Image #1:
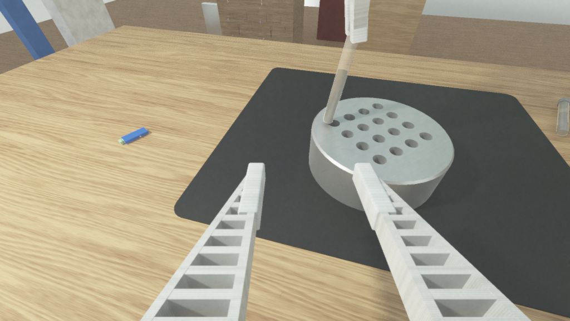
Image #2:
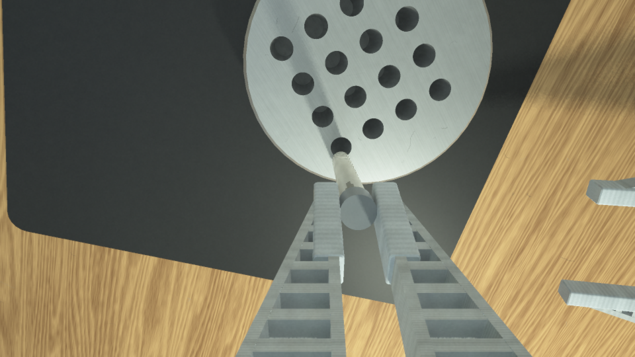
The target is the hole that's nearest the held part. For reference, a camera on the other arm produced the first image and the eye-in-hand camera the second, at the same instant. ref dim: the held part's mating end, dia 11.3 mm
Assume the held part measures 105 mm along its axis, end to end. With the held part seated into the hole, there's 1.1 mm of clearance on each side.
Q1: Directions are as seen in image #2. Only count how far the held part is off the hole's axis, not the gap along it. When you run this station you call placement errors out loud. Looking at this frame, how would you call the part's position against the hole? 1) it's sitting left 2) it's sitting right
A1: 1

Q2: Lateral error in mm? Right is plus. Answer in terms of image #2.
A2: -2.7 mm

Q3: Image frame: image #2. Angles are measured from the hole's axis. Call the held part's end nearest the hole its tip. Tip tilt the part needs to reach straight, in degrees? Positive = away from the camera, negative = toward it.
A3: -9°

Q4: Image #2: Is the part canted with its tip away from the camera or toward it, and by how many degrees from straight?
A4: Tip away from the camera, 9°

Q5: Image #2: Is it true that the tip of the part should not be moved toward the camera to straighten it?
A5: No

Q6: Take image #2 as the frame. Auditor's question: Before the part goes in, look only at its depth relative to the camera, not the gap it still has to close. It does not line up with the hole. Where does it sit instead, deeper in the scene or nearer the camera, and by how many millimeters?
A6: Deeper in the scene, 7.2 mm

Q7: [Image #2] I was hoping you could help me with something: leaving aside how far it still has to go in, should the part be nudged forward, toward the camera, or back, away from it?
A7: forward

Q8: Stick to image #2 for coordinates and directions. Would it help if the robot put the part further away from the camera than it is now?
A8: No
